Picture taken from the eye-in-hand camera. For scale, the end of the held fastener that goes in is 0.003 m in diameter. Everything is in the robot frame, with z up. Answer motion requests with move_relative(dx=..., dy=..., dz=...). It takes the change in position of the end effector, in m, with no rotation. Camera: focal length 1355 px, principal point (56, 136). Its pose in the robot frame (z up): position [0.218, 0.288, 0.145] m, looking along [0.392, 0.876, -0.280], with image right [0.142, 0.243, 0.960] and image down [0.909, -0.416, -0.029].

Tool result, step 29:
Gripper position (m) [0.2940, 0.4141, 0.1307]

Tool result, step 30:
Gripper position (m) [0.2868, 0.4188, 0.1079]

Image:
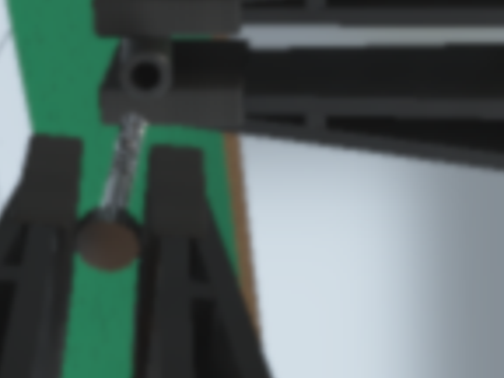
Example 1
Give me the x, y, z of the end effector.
[0.2868, 0.4188, 0.1079]
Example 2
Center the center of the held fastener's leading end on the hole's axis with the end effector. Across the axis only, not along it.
move_relative(dx=0.0002, dy=0.0002, dz=0.0013)
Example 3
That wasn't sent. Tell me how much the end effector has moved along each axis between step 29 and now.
[-0.0072, 0.0047, -0.0228]
